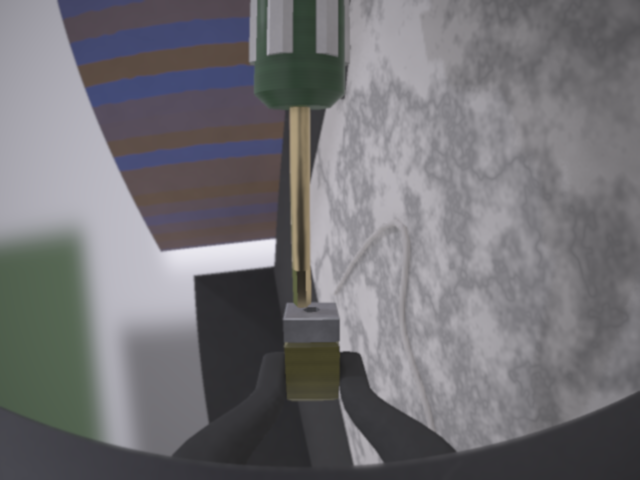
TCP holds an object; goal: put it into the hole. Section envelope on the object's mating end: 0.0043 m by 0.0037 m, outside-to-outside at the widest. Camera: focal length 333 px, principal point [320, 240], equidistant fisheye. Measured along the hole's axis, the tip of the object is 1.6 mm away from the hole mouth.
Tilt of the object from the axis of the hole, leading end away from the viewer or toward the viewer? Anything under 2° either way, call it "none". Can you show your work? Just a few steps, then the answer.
If it were straight, the object would be seen about 72° from end-on
It's seen about 61° from end-on
Its tail end leans 72 - 61 = 11° toward the viewer, so its leading end points away from the viewer
Final answer: away
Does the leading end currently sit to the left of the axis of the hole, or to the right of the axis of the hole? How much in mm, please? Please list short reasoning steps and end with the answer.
Leading end at [302, 304], hole at [311, 309]
Gap along the axis ≈ 1.6 mm
Pushed straight in, it lands at [302, 310]
Its miss has a component of 9.2 px to the left
Scale that way ≈ 4.0 px/mm
Offset = 9.2 / 4.0 = 2.3 mm
Final answer: left, 2.3 mm
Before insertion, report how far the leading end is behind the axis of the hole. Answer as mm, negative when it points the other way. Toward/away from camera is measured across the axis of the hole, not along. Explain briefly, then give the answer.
Leading end at [302, 304], hole at [311, 309]
Gap along the axis ≈ 1.6 mm
Pushed straight in, it lands at [302, 310]
Its miss has a component of 0.8 px toward the viewer
Scale that way ≈ 1.27 px/mm
Offset = 0.8 / 1.27 = 0.6 mm
Final answer: -0.6
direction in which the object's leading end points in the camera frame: [0.00, 0.95, 0.32]
